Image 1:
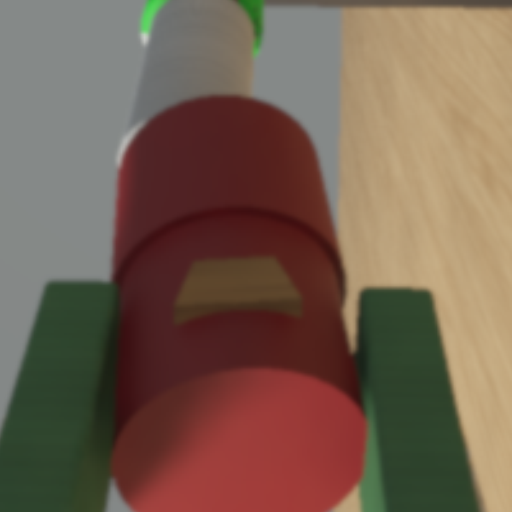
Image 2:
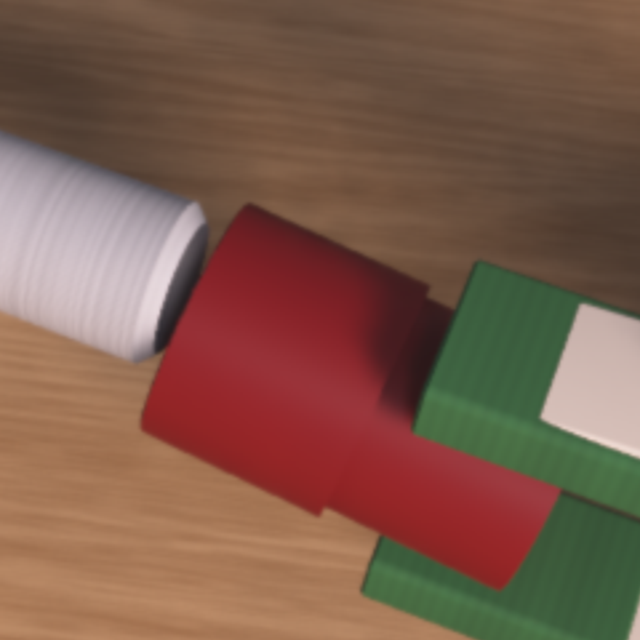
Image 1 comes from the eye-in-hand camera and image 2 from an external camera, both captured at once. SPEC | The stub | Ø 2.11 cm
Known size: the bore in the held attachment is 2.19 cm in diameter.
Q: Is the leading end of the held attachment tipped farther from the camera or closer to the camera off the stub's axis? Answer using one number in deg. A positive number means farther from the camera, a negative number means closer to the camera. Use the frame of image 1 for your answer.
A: -1
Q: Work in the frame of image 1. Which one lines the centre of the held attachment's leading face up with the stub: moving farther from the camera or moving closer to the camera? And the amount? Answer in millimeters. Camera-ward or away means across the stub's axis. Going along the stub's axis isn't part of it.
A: farther, 1.5 mm
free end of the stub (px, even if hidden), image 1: (182, 174)
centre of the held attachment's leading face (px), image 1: (219, 177)
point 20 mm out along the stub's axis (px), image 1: (170, 266)
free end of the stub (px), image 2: (181, 288)
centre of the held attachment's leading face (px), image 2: (194, 316)
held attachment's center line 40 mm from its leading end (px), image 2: (491, 457)
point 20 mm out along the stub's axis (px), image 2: (335, 347)
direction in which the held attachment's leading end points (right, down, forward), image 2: [-0.89, -0.43, 0.16]
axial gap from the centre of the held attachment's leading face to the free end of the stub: 1.8 mm
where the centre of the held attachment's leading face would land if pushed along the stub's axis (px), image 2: (181, 311)
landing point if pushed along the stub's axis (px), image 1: (219, 170)
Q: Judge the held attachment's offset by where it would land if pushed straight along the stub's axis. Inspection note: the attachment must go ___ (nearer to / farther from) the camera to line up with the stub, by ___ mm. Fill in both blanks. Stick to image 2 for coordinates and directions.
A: Nearer to, 5.3 mm
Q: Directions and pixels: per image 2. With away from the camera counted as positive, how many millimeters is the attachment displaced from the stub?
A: 5.3 mm
